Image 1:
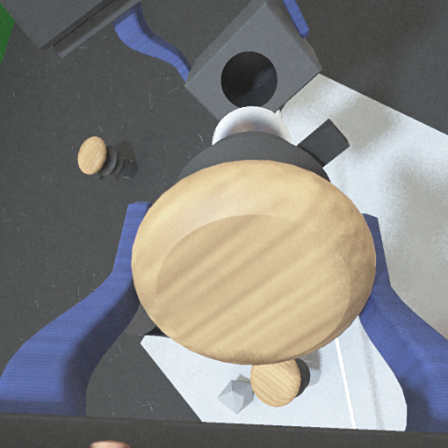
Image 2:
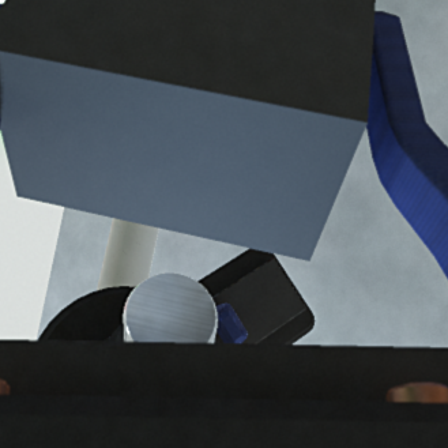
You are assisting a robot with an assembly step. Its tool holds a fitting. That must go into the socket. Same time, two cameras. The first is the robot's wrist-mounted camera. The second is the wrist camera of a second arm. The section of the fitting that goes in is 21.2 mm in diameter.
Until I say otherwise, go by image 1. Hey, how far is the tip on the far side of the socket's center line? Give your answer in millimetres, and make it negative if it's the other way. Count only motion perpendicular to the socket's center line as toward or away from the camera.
-2.9

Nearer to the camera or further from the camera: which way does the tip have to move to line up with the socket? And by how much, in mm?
further, 2.9 mm

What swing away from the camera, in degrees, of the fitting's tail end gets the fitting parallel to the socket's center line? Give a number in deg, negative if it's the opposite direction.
0

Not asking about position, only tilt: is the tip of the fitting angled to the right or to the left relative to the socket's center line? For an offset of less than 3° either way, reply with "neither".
neither

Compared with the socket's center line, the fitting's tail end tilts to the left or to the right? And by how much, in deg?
0°
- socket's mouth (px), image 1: [249, 81]
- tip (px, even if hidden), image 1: [251, 144]
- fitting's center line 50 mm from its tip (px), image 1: [252, 252]
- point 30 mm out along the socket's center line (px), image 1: [249, 108]
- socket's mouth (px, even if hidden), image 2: [172, 140]
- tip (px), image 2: [170, 315]
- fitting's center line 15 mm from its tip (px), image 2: [168, 339]
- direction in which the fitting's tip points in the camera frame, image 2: [0.02, -0.63, -0.77]
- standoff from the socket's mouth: 65.4 mm
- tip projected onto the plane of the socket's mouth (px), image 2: [186, 152]
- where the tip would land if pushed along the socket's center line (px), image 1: [251, 73]
